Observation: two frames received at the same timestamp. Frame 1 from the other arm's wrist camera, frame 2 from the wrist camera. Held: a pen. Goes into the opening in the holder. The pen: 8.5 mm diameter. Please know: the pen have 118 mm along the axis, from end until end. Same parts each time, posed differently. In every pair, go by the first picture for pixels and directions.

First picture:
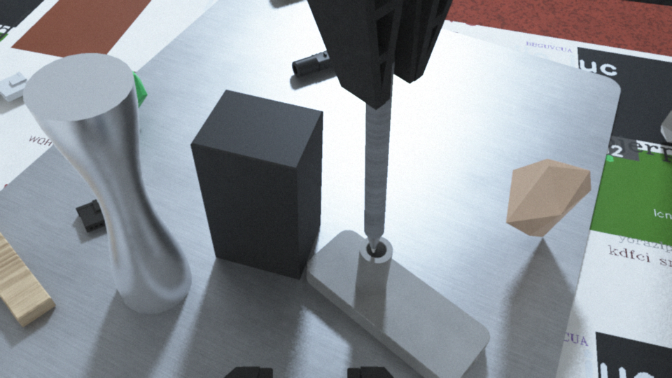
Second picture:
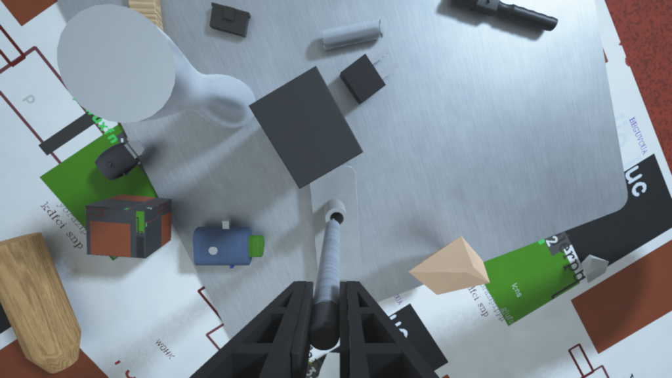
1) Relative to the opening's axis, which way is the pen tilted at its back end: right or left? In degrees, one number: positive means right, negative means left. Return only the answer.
-3
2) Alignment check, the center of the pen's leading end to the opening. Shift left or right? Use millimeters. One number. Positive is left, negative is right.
-1.1
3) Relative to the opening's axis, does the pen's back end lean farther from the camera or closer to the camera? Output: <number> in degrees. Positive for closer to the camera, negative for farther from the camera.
3
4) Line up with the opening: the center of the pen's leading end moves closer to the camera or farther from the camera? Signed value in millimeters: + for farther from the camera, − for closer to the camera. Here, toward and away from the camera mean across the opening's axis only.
1.9
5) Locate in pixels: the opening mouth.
[376, 249]

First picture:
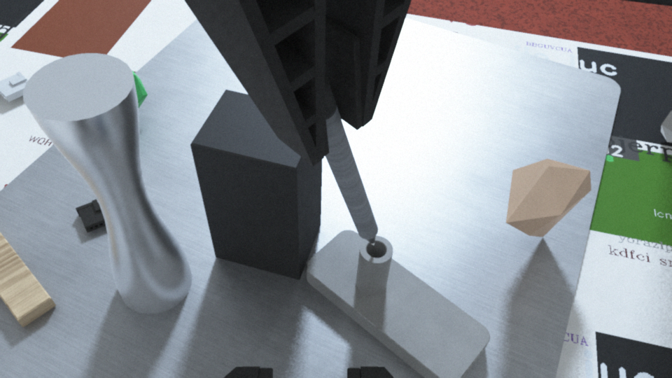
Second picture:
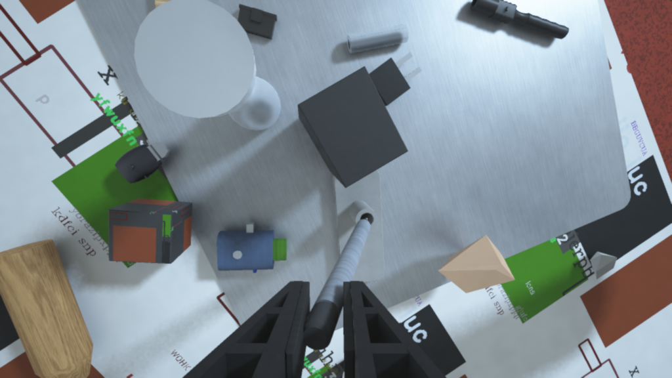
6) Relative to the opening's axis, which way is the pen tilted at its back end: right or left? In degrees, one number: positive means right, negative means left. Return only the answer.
-11
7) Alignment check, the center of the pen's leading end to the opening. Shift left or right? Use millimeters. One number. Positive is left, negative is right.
-1.6
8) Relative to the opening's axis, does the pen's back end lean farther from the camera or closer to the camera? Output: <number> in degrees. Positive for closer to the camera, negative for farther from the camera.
16
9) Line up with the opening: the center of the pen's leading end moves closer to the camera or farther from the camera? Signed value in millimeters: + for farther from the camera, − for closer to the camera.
-0.3
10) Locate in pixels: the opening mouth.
[376, 249]

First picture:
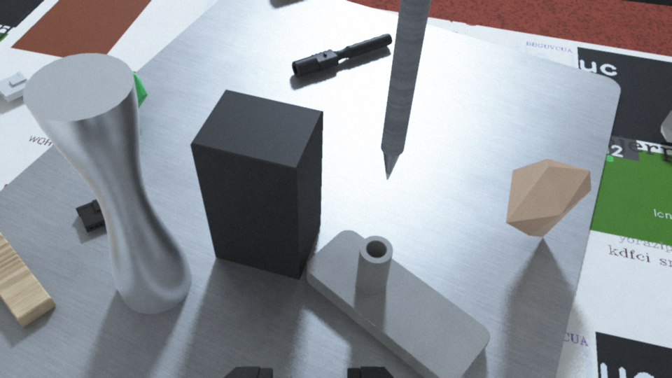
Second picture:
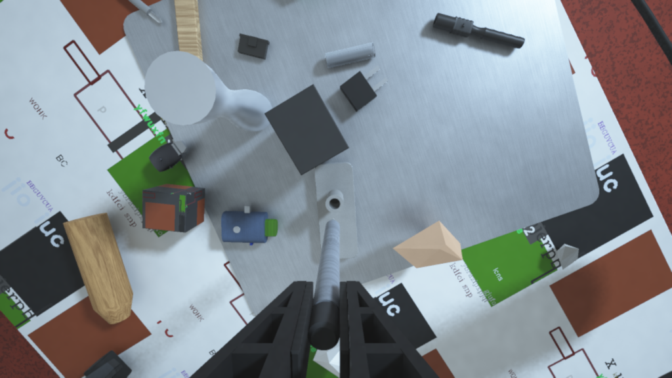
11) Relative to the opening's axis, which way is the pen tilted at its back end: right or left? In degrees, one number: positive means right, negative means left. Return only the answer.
0
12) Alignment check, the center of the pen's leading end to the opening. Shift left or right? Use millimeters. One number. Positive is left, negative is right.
0.0
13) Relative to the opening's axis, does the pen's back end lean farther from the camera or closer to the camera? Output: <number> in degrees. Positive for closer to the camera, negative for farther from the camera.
0
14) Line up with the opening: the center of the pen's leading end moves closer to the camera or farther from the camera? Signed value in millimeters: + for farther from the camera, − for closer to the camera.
0.0
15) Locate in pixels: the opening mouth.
[376, 249]

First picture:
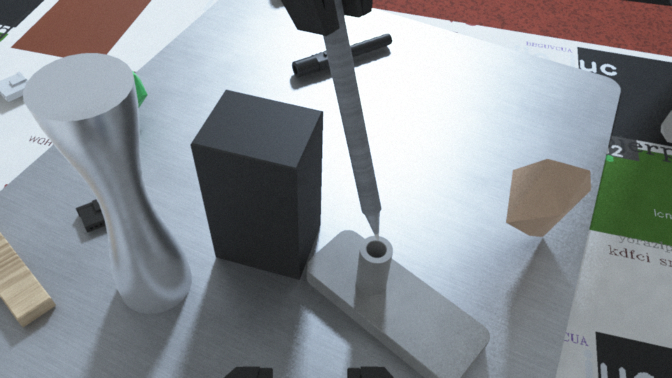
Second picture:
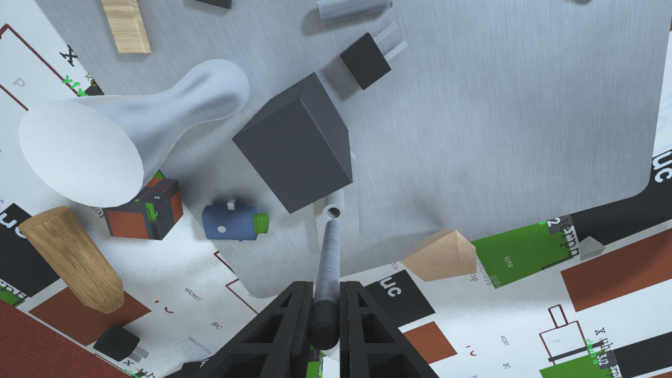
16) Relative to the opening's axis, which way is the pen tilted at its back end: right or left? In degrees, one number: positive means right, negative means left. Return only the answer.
-15
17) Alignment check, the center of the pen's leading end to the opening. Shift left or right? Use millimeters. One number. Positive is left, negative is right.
0.0
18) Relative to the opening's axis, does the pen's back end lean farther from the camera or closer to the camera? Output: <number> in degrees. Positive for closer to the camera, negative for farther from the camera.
-11
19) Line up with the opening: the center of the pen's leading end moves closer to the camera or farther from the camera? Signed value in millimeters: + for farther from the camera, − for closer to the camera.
0.0
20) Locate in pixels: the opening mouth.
[376, 249]
